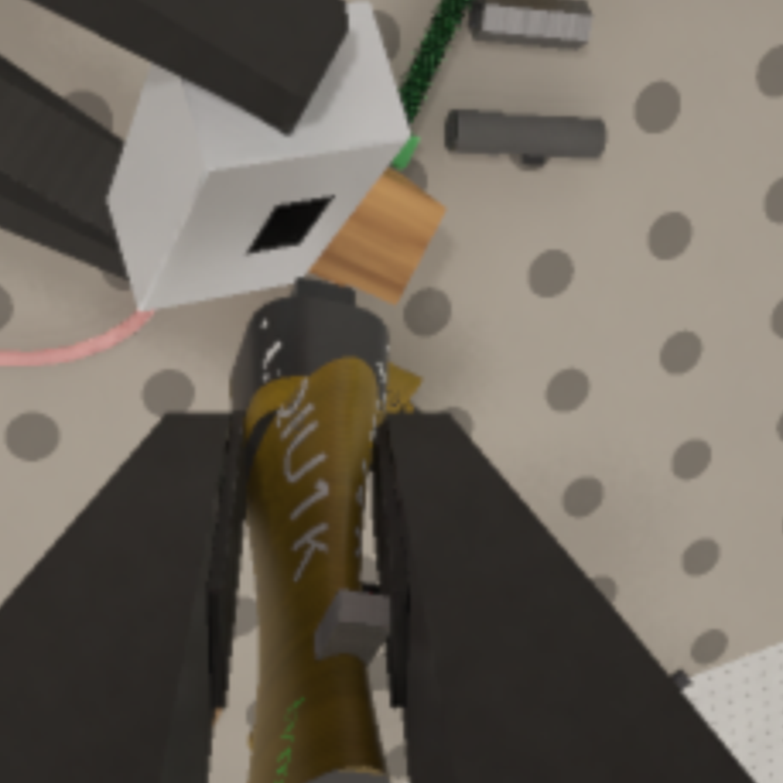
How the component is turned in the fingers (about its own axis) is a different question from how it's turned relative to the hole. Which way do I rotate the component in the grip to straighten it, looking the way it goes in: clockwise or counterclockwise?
counterclockwise

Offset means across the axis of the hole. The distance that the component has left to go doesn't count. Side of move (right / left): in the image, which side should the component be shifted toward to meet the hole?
Right

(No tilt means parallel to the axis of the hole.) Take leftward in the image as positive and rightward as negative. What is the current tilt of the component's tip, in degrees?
-12.1°

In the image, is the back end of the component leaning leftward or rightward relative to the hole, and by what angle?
Leftward, 12.1°

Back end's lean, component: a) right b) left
b

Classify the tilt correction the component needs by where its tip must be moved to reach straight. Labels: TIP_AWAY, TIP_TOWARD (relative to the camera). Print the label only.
TIP_TOWARD
